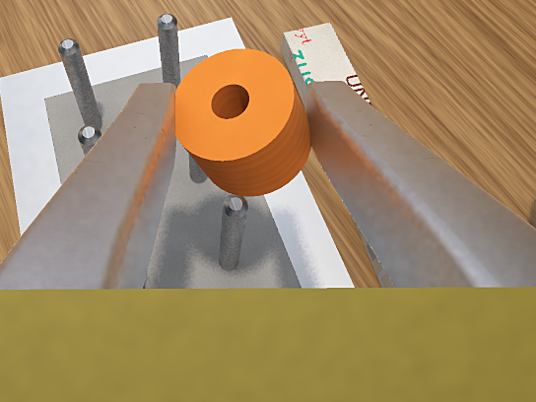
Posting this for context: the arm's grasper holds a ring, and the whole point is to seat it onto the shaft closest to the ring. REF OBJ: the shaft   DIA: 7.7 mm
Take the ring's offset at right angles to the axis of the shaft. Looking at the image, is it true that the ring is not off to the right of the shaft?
No
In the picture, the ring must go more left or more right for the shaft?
More left
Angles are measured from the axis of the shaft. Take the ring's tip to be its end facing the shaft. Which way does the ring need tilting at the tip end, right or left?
Left
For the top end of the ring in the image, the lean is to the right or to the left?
left
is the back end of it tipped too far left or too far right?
left
